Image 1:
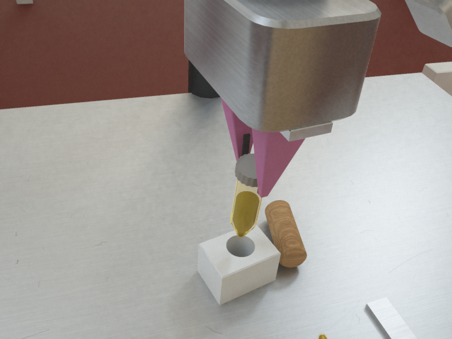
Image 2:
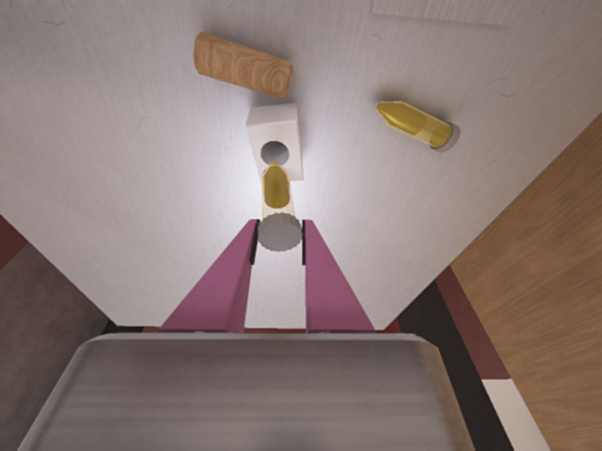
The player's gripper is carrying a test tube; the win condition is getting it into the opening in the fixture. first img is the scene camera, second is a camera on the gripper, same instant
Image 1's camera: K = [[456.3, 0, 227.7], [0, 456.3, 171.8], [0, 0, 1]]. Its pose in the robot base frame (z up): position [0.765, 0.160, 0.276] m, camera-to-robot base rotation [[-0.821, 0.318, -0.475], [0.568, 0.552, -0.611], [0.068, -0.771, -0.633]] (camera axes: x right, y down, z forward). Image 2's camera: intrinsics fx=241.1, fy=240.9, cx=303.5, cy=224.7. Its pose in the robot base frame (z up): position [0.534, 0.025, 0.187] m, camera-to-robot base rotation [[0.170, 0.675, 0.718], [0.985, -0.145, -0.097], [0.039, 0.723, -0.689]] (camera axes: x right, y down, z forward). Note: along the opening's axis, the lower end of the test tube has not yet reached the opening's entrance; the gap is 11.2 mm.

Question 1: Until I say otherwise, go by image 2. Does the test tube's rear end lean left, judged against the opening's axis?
no
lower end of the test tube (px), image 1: (240, 235)
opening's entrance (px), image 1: (240, 245)
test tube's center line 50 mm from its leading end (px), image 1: (250, 185)
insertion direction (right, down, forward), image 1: [-0.07, 0.77, 0.63]
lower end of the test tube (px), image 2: (274, 164)
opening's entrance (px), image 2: (274, 154)
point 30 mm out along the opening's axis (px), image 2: (272, 179)
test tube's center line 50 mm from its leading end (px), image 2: (278, 214)
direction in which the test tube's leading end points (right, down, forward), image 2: [-0.13, -0.72, 0.68]
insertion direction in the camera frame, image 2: [-0.04, -0.72, 0.69]
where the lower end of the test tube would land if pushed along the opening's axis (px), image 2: (275, 155)
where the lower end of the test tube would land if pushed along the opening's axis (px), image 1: (239, 246)

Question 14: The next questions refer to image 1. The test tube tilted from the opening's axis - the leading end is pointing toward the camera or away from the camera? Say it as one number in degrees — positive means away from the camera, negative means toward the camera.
+5

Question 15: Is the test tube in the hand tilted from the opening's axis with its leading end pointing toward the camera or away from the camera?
away
